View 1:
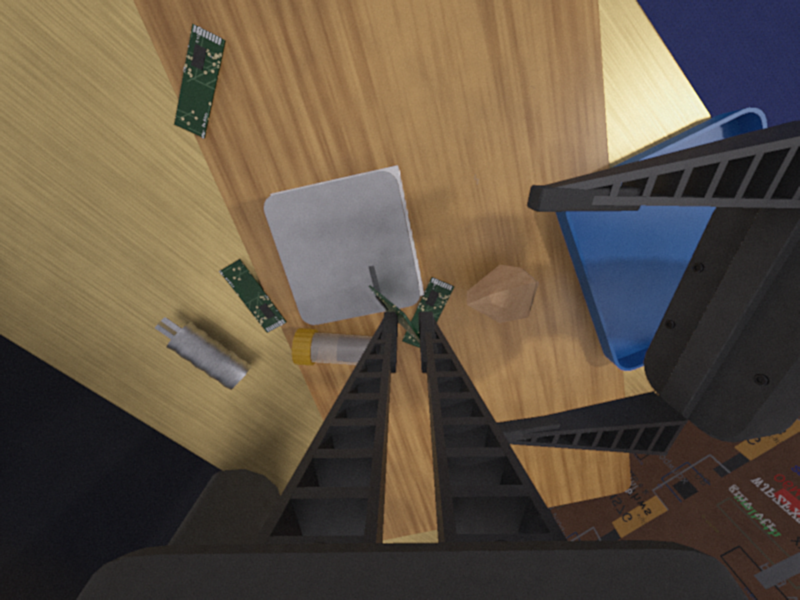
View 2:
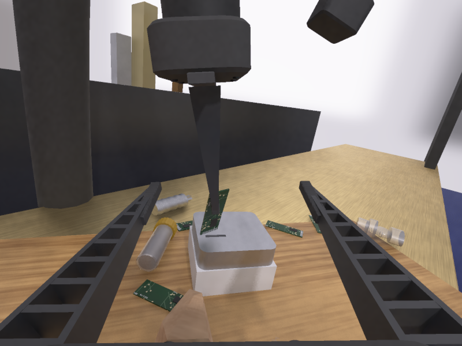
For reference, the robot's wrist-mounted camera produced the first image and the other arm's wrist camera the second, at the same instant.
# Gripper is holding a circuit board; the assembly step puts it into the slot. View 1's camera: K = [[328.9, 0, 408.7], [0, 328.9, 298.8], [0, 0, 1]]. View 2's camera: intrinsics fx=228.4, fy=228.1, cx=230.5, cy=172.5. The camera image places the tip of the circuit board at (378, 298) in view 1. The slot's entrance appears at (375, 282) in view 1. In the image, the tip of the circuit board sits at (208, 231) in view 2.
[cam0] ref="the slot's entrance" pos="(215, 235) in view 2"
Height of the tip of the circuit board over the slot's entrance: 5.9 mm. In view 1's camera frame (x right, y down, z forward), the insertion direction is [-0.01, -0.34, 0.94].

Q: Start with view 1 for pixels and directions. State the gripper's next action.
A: Tilt the circuit board's back end 18° left and 11° away from the camera, pivoting on its tip. Turn it 20° clockwise, as seen from its back end. Shift the circuit board 4.3 mm left and 7.5 mm towards the camera. Then guide it straight in.

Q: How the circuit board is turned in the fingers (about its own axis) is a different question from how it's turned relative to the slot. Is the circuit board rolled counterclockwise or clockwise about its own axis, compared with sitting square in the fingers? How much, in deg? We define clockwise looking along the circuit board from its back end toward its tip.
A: 32° counterclockwise
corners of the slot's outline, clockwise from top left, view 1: (368, 266), (374, 265), (382, 298), (376, 299)
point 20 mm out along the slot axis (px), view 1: (372, 292)
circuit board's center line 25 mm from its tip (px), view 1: (390, 308)
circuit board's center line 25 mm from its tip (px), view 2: (212, 217)
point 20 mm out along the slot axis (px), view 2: (217, 220)
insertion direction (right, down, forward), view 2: [-0.14, 0.94, 0.31]
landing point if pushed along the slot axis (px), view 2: (208, 236)
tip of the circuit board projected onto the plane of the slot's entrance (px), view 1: (378, 295)
